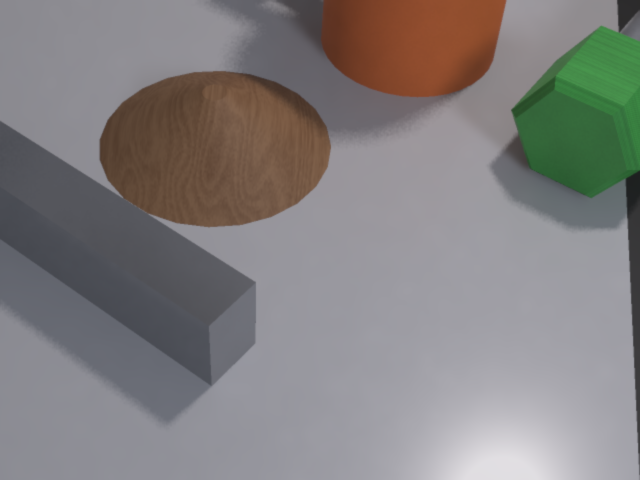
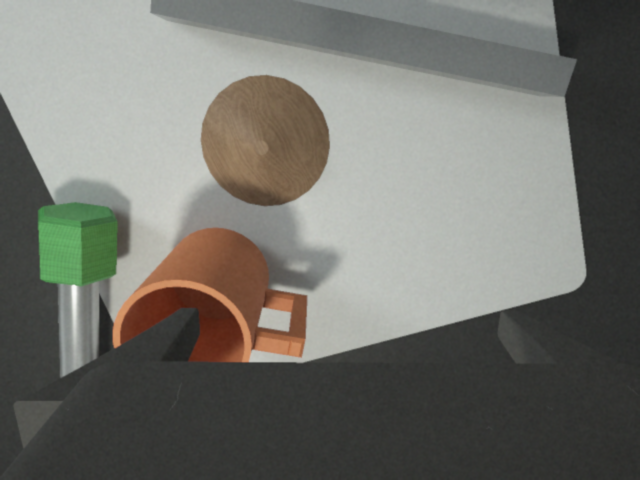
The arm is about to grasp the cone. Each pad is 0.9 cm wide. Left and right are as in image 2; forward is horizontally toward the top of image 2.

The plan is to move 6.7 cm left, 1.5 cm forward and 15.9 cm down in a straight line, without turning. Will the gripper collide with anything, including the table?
No
